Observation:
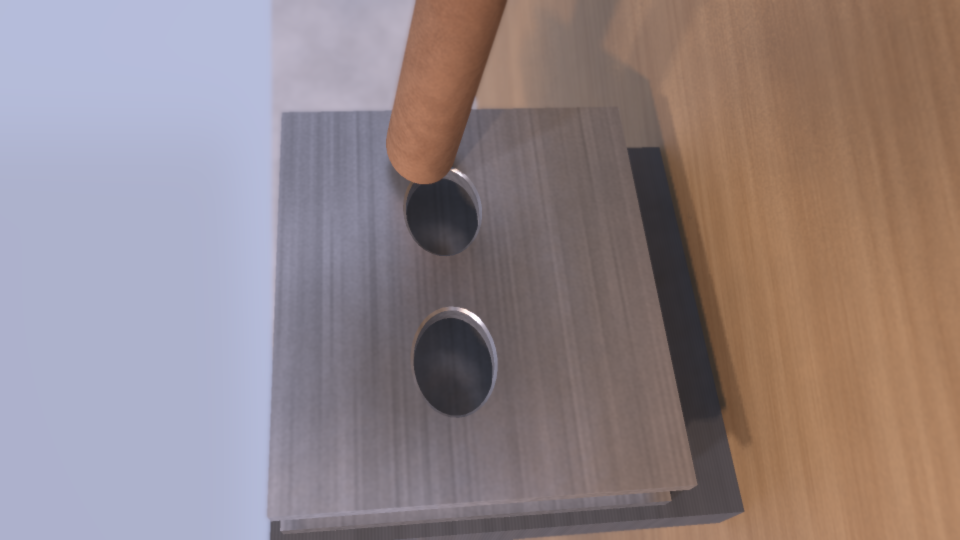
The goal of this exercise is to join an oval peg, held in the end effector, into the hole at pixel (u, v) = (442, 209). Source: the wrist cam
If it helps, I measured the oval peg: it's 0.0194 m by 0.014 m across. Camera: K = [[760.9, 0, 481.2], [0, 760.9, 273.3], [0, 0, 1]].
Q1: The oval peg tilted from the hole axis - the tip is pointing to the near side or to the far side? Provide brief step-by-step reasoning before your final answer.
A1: Tip at (421, 145)
30 mm back along its center line: (453, 25)
If it were straight, that would be at (423, 35)
The difference has a component of 13.9 px to the far side
At about 4.55 px/mm, that's 13.9 / 4.55 = 3.1 mm
Its back end leans asin(3.1 / 30) = 6° that way, so its tip points to the near side
=> near side
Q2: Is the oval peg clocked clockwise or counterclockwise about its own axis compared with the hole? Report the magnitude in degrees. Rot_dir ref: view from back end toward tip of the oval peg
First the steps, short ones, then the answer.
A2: Across its tip, its midline runs from (386, 140) to (455, 151)
Matched to the hole, that would run from (386, 142) to (455, 148)
So it's rolled about 5° clockwise
=> 5 degrees clockwise
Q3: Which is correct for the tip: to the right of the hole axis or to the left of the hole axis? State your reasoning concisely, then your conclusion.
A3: Tip at (421, 145), hole at (442, 209)
Gap along the axis ≈ 3.1 mm
Pushed straight in, it lands at (420, 155)
Its miss has a component of 24.3 px left
Scale that way ≈ 5.06 px/mm
Offset = 24.3 / 5.06 = 4.8 mm
=> left
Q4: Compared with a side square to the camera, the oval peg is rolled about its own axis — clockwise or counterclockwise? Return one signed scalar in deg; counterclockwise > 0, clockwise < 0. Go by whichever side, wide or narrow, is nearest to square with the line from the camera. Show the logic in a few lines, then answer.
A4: Across its tip, its midline runs from (386, 140) to (455, 151)
Square to the camera, that would run from (387, 135) to (454, 155)
So it's rolled about 10° counterclockwise
=> 10
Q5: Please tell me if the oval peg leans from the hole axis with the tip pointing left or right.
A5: left
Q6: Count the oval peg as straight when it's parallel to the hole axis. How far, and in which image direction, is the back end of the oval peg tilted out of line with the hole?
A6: 9° to the right
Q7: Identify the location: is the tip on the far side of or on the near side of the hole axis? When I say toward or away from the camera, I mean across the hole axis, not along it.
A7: far side
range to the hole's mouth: 14.9 cm
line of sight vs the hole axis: 32 degrees
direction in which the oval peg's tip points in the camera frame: [-0.25, 0.53, 0.81]
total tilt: 11 degrees
